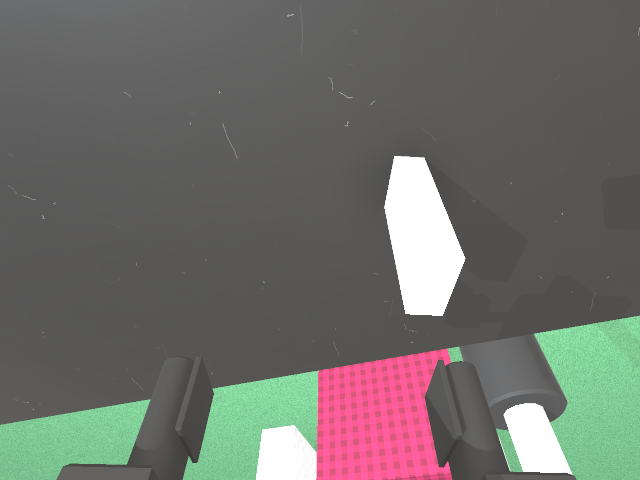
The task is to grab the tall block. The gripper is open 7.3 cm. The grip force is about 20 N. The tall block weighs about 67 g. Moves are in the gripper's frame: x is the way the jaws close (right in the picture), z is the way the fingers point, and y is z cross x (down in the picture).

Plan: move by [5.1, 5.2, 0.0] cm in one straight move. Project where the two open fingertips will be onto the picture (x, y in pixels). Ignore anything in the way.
[352, 445] and [528, 448]

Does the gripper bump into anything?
No.

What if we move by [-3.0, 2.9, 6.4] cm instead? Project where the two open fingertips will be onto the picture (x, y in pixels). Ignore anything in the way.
[189, 290] and [334, 292]

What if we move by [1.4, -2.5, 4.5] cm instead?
[262, 232] and [455, 235]

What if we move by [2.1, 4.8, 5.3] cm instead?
[289, 332] and [431, 334]
